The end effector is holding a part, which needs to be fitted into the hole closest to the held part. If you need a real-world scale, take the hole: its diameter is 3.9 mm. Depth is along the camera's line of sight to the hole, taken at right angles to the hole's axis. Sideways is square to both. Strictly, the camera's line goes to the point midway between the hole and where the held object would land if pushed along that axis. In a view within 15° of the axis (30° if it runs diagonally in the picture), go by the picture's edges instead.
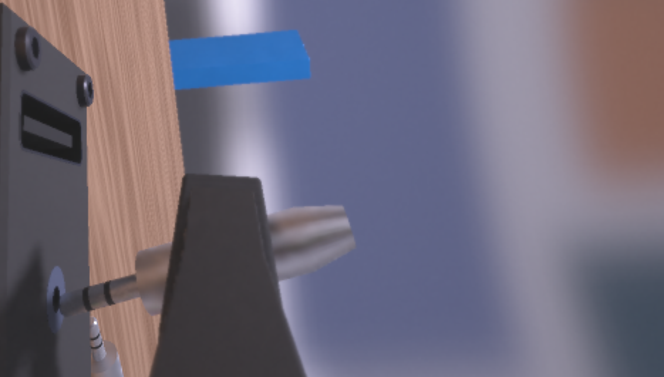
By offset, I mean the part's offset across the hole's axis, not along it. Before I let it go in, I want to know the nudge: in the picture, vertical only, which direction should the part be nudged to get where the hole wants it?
Up

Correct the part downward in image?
No

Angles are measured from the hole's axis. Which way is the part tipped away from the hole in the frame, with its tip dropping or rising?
dropping

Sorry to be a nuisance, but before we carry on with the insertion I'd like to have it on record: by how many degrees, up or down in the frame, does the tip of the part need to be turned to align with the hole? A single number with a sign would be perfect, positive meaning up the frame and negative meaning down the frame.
+11°

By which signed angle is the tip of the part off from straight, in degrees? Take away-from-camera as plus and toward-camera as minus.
+7°

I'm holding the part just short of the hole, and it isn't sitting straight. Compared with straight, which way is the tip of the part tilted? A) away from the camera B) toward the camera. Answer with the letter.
A
